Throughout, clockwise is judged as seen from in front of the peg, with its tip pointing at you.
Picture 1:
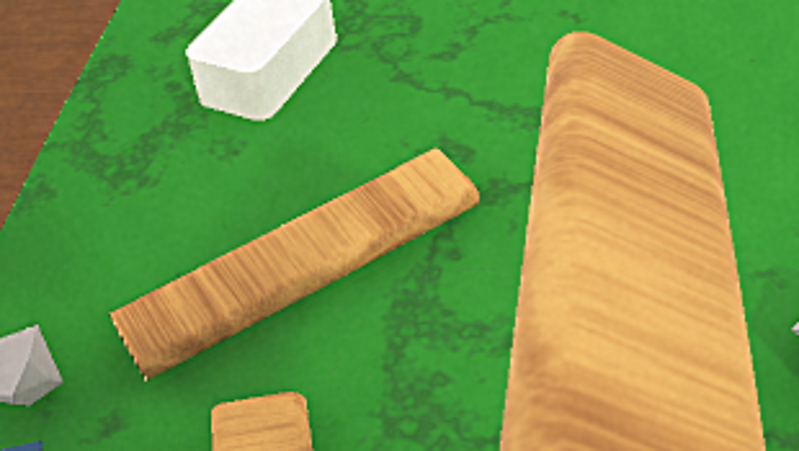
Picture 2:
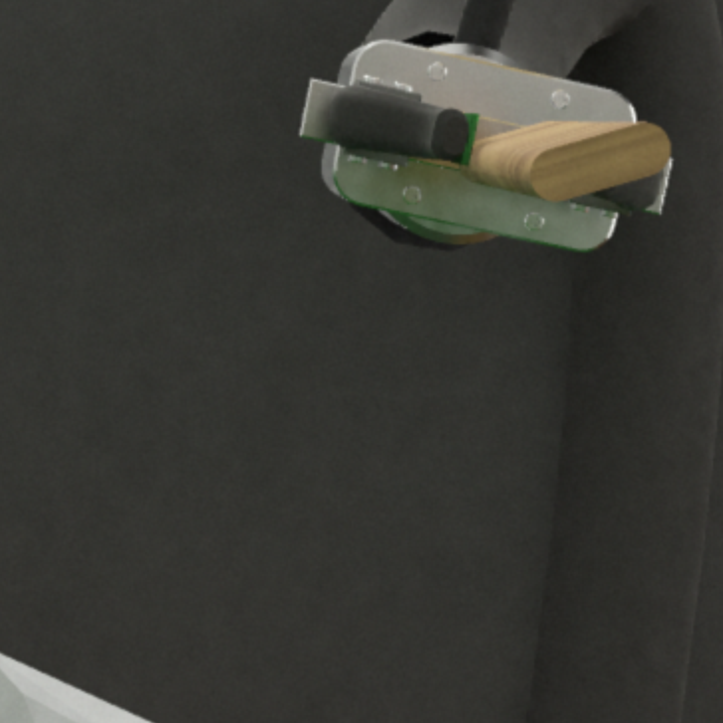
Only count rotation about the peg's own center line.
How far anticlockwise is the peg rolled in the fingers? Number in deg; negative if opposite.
27.5

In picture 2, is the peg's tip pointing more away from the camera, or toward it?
Toward

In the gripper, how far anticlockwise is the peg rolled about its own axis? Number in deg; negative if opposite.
27.5

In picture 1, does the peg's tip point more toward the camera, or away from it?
Away
